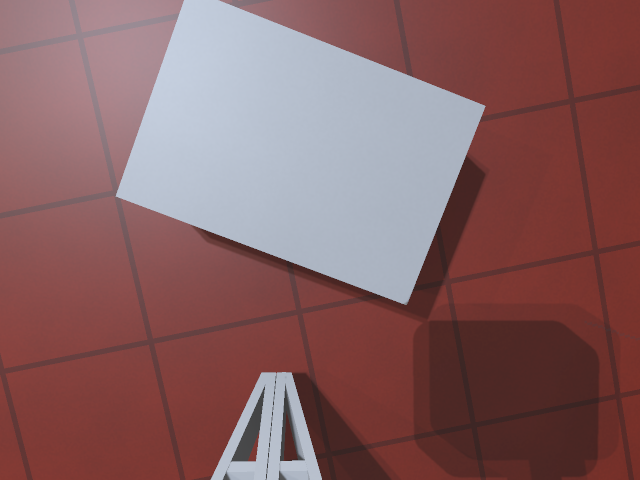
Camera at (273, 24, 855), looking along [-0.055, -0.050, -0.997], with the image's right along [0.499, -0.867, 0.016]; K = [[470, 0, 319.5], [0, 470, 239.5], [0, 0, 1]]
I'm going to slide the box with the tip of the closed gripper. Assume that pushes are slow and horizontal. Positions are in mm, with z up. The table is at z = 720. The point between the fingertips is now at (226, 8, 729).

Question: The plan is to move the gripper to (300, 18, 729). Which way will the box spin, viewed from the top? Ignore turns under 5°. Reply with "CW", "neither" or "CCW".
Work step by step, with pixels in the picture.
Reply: The push goes from (277, 385) to (384, 129).
In the picture, it goes mostly up.
The center of mass is at (302, 159).
The push's line passes right of the center of mass.
Pushing up, right of the center of mass, turns it counterclockwise.
Answer: CCW
